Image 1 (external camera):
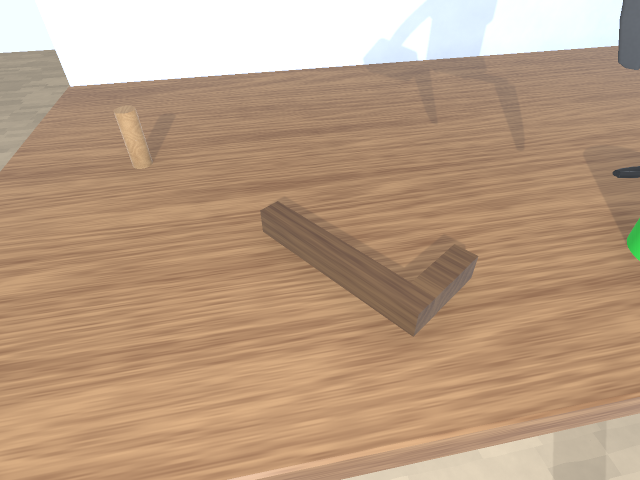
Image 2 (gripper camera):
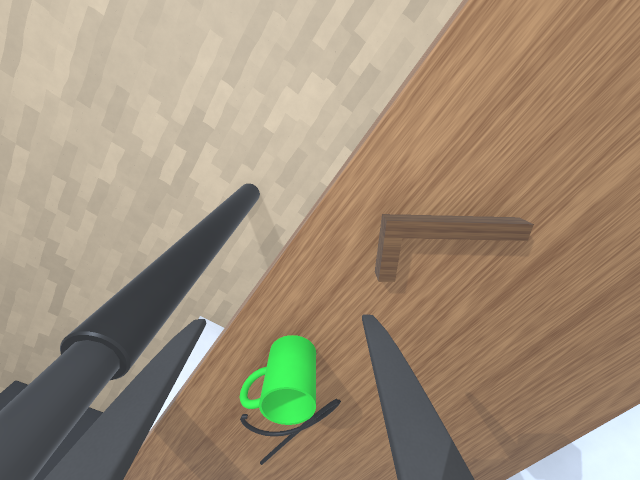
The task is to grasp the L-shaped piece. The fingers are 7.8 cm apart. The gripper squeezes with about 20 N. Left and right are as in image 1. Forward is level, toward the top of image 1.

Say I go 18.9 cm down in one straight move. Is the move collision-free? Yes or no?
No
